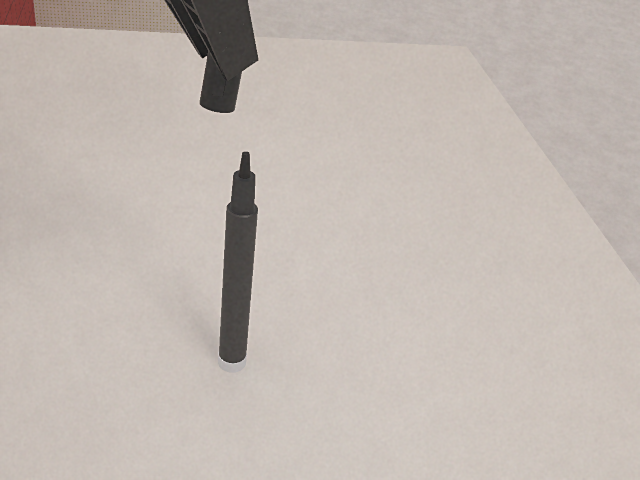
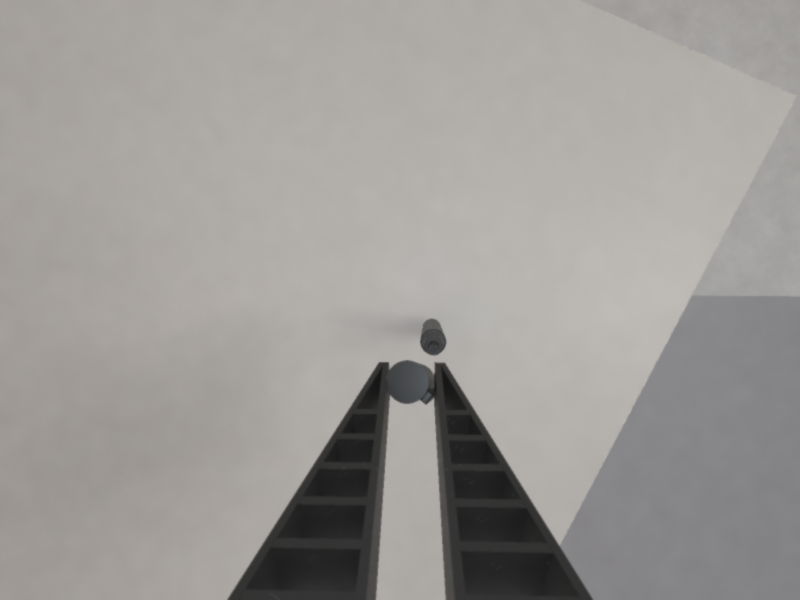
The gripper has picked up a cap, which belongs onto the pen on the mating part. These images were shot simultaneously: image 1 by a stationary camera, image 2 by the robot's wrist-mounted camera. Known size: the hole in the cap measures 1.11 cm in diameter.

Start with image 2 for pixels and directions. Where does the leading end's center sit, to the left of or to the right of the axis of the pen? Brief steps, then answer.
Leading end at (417, 381), pen at (434, 349)
Gap along the axis ≈ 20.1 mm
Pushed straight on, it lands at (418, 371)
Its miss has a component of 15.0 px left
Scale that way ≈ 2.19 px/mm
Offset = 15.0 / 2.19 = 6.8 mm
Final answer: left

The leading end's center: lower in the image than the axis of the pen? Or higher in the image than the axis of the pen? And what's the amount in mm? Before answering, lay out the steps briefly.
Leading end at (417, 381), pen at (434, 349)
Gap along the axis ≈ 20.1 mm
Pushed straight on, it lands at (418, 371)
Its miss has a component of 23.0 px toward the bottom of the picture
Scale that way ≈ 2.17 px/mm
Offset = 23.0 / 2.17 = 10.6 mm
Final answer: lower, 10.6 mm

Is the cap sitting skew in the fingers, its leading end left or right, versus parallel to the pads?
right

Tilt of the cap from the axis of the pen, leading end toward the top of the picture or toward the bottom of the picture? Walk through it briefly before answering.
Leading end at (417, 381)
30 mm back along its center line: (408, 381)
If it were straight, that would be at (415, 399)
The difference has a component of 17.5 px toward the top of the picture
At about 2.93 px/mm, that's 17.5 / 2.93 = 6.0 mm
Its tail end leans asin(6.0 / 30) = 12° that way, so its leading end points toward the bottom of the picture
Final answer: down
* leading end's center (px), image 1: (216, 106)
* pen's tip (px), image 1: (245, 153)
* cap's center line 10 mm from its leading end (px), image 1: (221, 82)
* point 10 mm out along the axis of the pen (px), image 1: (247, 132)
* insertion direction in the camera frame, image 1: [-0.11, 0.80, 0.59]
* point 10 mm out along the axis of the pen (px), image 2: (434, 352)
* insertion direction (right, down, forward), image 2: [0.06, -0.04, 1.00]
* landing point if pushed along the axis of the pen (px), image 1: (215, 150)
